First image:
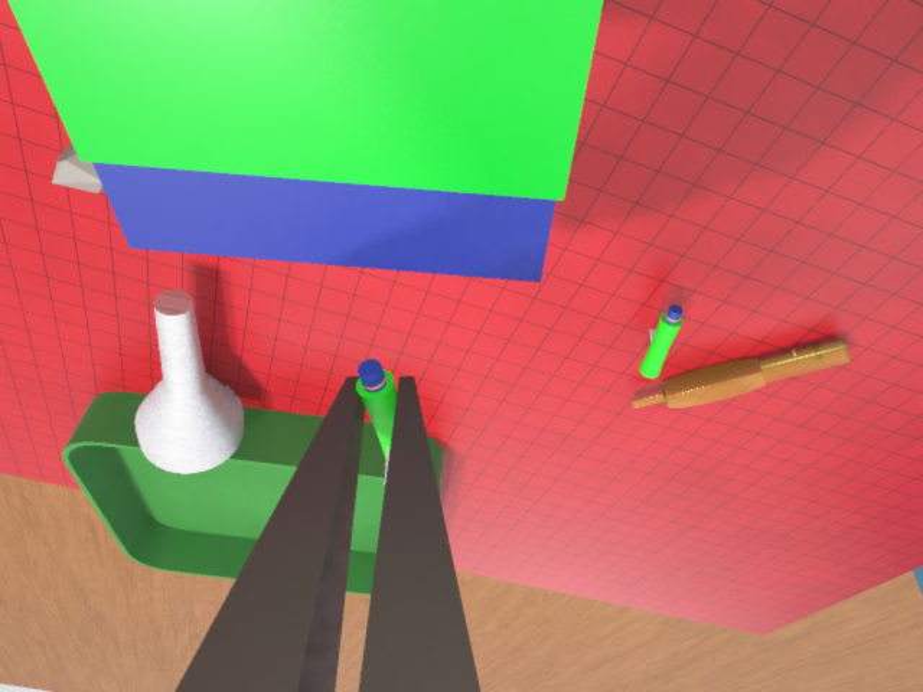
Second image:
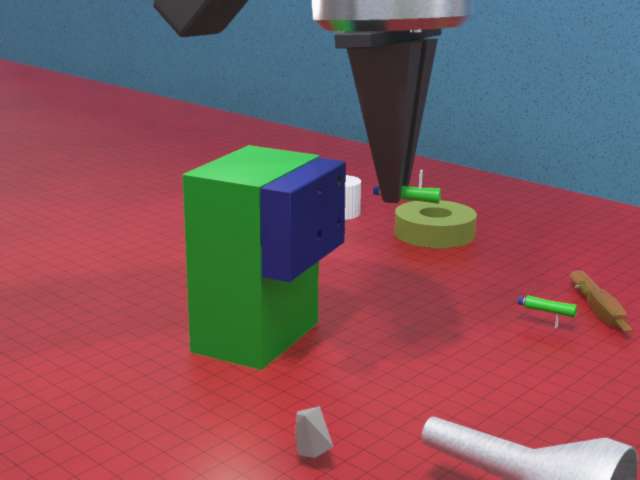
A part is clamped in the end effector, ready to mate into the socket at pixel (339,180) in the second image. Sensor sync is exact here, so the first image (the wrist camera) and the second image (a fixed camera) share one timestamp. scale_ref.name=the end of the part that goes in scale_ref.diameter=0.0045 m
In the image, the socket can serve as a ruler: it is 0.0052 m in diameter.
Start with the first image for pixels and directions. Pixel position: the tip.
(369, 367)
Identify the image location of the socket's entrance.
(487, 246)
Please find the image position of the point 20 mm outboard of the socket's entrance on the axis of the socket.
(478, 334)
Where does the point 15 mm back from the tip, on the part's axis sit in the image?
(387, 415)
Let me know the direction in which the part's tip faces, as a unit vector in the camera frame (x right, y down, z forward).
[-0.14, -0.67, -0.73]
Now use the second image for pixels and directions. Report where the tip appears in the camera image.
(373, 190)
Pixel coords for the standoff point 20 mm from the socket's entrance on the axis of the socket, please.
(375, 185)
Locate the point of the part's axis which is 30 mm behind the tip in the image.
(436, 195)
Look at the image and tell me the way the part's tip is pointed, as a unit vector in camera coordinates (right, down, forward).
[-0.96, -0.10, 0.26]
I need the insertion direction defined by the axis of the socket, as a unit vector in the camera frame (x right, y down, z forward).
[-0.89, -0.16, 0.42]
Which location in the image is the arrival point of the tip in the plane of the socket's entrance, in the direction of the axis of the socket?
(322, 182)
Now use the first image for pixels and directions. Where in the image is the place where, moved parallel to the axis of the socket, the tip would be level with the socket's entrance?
(358, 253)
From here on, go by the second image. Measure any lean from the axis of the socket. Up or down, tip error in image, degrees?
Down 3°
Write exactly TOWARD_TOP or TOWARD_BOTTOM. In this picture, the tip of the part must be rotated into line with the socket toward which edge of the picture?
TOWARD_TOP
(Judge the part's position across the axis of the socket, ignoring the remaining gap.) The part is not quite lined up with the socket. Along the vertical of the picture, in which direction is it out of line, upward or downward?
Downward
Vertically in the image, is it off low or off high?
Low
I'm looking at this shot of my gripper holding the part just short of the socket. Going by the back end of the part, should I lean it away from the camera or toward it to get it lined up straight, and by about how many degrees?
Toward the camera, 10°
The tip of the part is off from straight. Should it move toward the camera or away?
away
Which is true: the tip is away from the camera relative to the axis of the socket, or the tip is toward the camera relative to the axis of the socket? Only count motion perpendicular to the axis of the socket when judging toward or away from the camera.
Toward
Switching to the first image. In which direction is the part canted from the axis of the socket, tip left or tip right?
Left
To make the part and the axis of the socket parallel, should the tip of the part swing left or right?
Right
